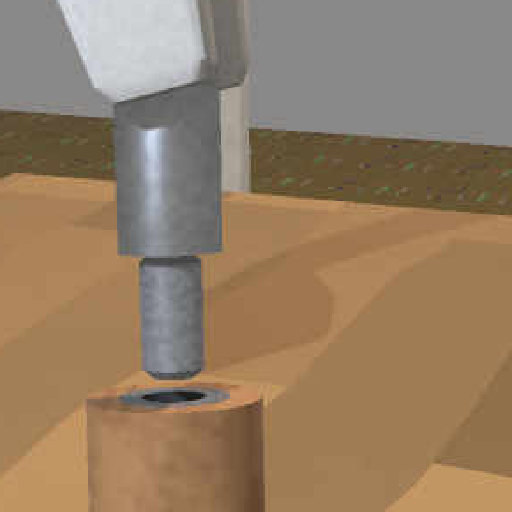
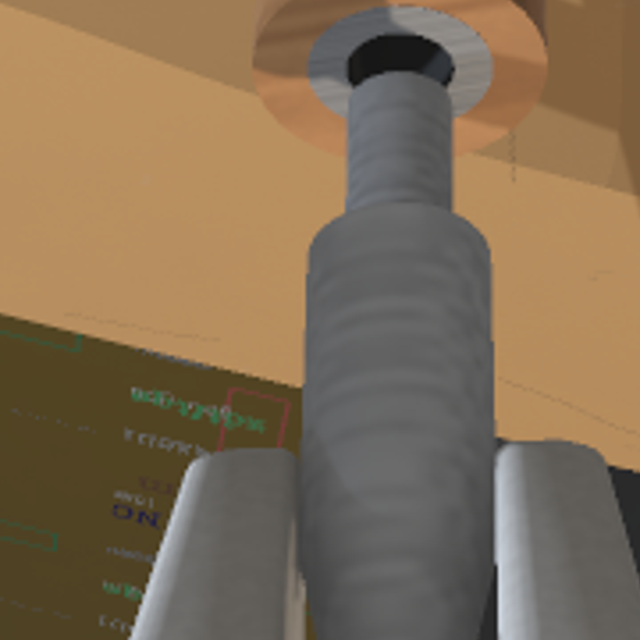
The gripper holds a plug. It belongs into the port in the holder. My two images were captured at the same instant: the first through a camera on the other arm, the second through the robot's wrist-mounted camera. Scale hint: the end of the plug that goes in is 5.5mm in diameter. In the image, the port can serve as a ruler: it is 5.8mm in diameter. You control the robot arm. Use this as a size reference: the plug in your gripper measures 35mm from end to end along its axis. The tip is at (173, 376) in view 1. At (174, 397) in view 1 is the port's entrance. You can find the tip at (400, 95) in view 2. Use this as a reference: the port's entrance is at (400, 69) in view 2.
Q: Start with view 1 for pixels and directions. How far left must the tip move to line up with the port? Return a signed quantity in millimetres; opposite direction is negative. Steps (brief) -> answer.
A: Tip at (173, 376), port at (174, 397)
Gap along the axis ≈ 1.8 mm
Pushed straight in, it lands at (174, 397)
Its miss has a component of 0.0 px right
Scale that way ≈ 11.3 px/mm
Offset = 0.0 / 11.3 = 0.0 mm
Answer: 0.0
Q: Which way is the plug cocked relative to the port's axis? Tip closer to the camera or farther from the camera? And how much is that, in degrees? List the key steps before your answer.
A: If it were straight, the plug would be seen about 81° from end-on
It's seen about 81° from end-on
Its rear end leans 81 - 81 = 0°
Answer: 0 degrees
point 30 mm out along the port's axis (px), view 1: (164, 54)
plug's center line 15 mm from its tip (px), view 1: (169, 206)
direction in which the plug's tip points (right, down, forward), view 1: [0.02, 0.99, 0.11]
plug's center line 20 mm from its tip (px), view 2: (398, 409)
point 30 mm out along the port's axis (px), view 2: (397, 556)
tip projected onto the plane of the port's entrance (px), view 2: (400, 69)
